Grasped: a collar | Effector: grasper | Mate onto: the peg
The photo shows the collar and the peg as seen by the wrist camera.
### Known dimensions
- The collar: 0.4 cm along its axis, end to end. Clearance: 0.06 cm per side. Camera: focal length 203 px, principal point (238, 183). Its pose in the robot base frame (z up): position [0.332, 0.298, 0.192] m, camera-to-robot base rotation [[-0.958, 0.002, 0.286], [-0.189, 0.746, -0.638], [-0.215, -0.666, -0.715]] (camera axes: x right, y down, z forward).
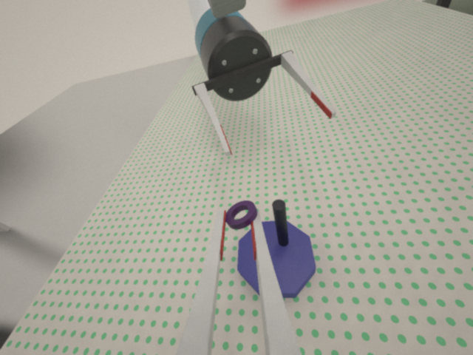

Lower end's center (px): (242, 216)
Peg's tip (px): (278, 204)
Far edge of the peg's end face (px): (277, 199)
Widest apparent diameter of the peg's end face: 14 px
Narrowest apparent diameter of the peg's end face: 11 px
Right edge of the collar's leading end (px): (257, 211)
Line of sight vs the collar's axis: 52°
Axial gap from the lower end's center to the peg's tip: 24.0 mm
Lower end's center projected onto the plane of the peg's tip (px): (250, 236)
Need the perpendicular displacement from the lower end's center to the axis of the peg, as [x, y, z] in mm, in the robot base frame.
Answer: [-17.0, -26.7, 0.0]
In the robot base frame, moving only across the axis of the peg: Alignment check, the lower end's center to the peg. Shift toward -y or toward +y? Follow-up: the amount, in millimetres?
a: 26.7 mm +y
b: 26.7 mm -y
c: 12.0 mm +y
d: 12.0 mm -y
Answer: b
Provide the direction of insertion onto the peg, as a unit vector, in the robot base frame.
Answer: [0.00, 0.00, -1.00]
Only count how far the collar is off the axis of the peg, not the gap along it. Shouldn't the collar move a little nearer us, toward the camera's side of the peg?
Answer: No
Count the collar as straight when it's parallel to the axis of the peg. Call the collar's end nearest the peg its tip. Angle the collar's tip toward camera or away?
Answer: away
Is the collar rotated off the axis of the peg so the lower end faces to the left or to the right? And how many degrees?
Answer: Right, 12°
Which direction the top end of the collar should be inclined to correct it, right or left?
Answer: It should be inclined to the right.
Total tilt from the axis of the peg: 19°
